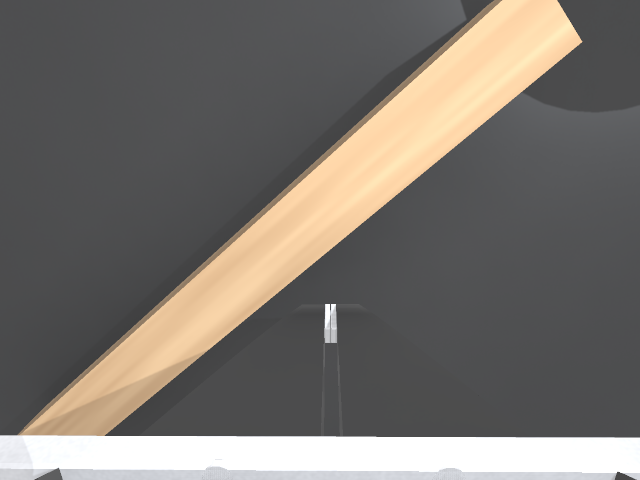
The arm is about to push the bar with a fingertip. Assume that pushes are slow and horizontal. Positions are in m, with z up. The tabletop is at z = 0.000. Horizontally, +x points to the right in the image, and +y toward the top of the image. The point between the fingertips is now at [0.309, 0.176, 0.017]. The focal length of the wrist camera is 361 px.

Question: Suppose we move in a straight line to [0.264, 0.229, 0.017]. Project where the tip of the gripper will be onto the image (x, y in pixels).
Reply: [176, 148]

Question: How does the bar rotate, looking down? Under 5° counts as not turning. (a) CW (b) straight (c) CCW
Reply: c

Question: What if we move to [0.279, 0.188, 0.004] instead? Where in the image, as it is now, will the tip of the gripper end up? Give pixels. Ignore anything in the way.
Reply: [247, 263]

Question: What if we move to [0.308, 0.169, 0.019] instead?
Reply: [327, 331]
